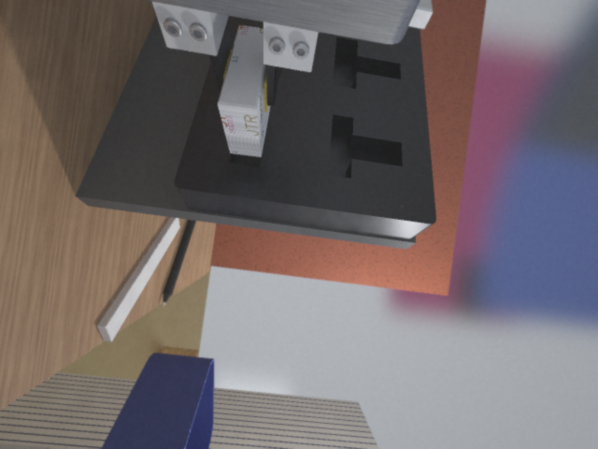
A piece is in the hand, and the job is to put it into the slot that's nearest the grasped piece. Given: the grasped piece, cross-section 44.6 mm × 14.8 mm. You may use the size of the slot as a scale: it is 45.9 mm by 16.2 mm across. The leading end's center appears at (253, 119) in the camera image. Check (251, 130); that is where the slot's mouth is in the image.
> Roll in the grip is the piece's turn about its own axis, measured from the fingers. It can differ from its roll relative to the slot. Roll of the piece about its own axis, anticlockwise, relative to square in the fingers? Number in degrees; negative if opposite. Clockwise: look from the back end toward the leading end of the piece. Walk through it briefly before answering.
Across its leading end, its midline runs from (240, 117) to (266, 121)
Square in the fingers, that would run from (240, 117) to (266, 121)
So it's rolled about 0°
=> 0

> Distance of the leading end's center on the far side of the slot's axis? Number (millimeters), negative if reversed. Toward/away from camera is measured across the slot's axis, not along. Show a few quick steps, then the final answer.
Leading end at (253, 119), slot at (251, 130)
Gap along the axis ≈ 15.4 mm
Pushed straight in, it lands at (254, 139)
Its miss has a component of 8.4 px nearer to the camera
Scale that way ≈ 1.46 px/mm
Offset = 8.4 / 1.46 = 5.8 mm
=> -5.8
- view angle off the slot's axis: 39°
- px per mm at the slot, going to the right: 1.8
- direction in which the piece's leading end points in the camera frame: [-0.07, 0.37, 0.93]
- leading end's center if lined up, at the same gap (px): (250, 110)
